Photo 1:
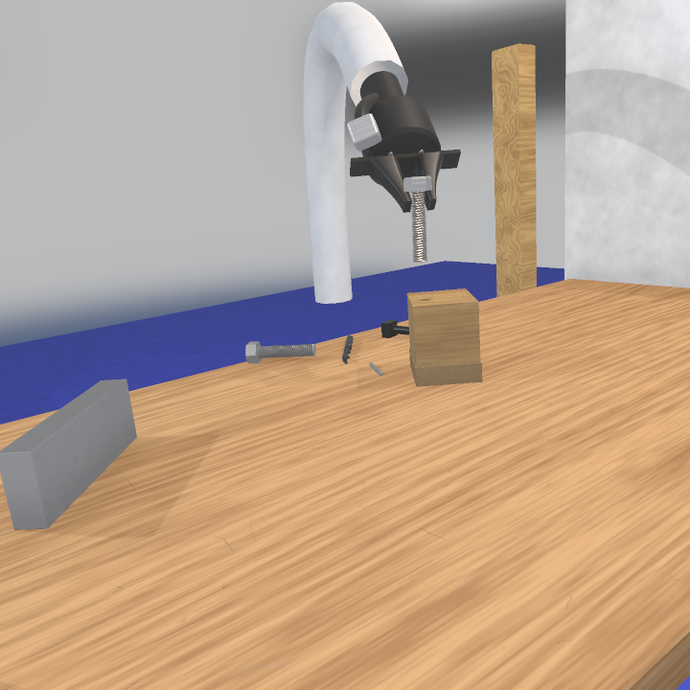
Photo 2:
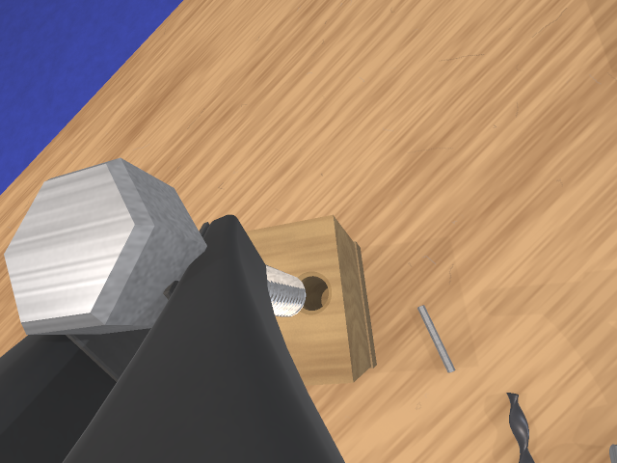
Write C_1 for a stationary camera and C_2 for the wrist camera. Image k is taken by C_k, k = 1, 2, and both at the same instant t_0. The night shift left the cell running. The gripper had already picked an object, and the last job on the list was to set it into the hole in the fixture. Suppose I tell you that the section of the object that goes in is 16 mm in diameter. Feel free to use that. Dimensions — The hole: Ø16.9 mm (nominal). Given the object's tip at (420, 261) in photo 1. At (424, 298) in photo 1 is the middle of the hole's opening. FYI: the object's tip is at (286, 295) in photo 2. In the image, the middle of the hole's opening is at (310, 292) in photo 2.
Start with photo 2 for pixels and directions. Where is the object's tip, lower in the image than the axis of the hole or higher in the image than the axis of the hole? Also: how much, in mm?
lower, 3.8 mm

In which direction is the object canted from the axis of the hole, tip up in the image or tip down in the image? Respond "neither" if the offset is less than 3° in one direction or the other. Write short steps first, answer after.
Tip at (286, 295)
50 mm back along its center line: (210, 276)
If it were straight, that would be at (213, 279)
The difference has a component of 1.5 px up in the image
At about 4.23 px/mm, that's 1.5 / 4.23 = 0.4 mm
Its rear end leans asin(0.4 / 50) = 0° that way
Answer: neither

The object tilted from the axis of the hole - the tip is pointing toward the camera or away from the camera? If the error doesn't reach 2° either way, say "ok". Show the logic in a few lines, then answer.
Tip at (286, 295)
50 mm back along its center line: (210, 276)
If it were straight, that would be at (213, 279)
The difference has a component of 4.1 px away from the camera
At about 3.54 px/mm, that's 4.1 / 3.54 = 1.2 mm
Its rear end leans asin(1.2 / 50) = 1° that way, so its tip points toward the camera
Answer: ok

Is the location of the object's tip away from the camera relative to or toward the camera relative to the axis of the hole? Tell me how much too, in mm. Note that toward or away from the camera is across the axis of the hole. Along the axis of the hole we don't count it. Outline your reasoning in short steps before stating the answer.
Photo 2: tip at (286, 295), hole at (310, 292)
Photo 1: tip at (420, 261), hole at (424, 298)
Let g be the gap along the axis, d the offset away from photo 2's camera, and s the offset downward in photo 2
s ≈ 3.8 mm
In photo 2 it looks 8.3 mm out along the axis: 0.3 g + 0.95 d - 0.04 s = 8.3
In photo 1 it looks 39.1 mm out along the axis: 0.98 g - 0.05 d + 0.18 s = 39.1
Solving: g = 39.0 mm, d = -3.4 mm
Answer: toward, 3.4 mm
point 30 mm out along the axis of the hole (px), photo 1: (422, 270)
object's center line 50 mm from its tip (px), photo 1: (418, 213)
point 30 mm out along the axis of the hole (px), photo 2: (289, 286)
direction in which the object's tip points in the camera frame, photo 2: [0.31, 0.26, 0.91]
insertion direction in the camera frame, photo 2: [0.29, 0.25, 0.92]
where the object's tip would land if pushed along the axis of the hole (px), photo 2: (315, 302)
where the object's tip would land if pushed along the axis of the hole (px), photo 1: (422, 298)
